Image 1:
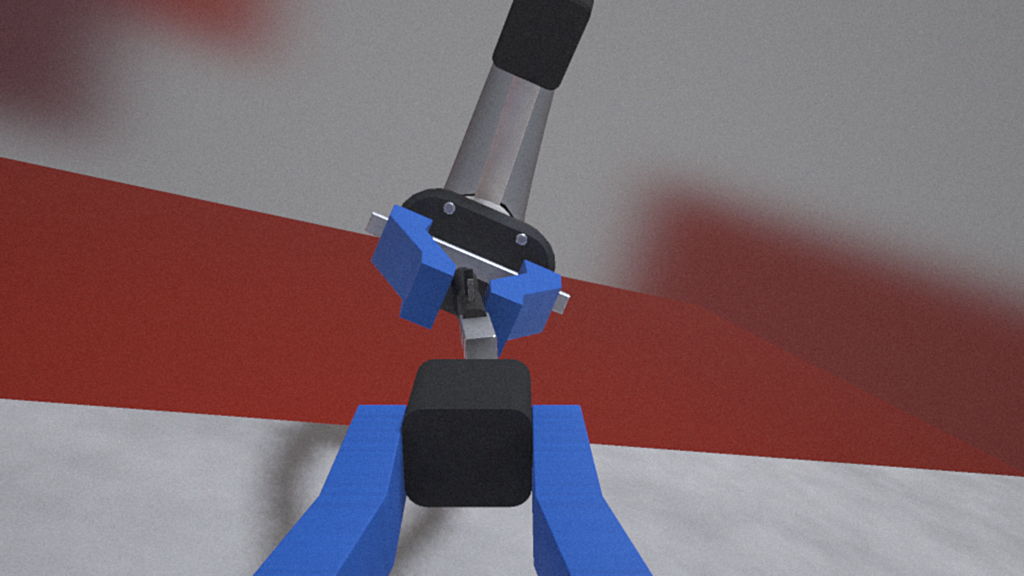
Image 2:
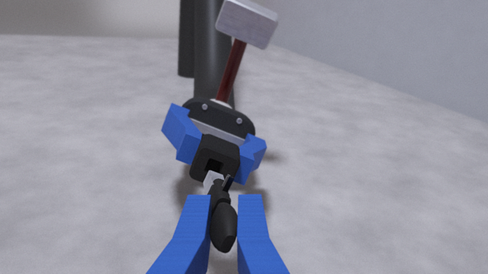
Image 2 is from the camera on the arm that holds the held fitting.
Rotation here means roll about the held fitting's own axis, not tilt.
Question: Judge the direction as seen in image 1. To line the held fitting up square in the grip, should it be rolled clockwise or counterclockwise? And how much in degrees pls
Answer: clockwise, 27°
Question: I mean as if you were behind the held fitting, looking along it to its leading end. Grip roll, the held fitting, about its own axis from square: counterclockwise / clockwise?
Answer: clockwise
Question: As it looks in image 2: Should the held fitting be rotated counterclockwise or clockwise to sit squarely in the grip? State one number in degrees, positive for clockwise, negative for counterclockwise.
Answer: -27
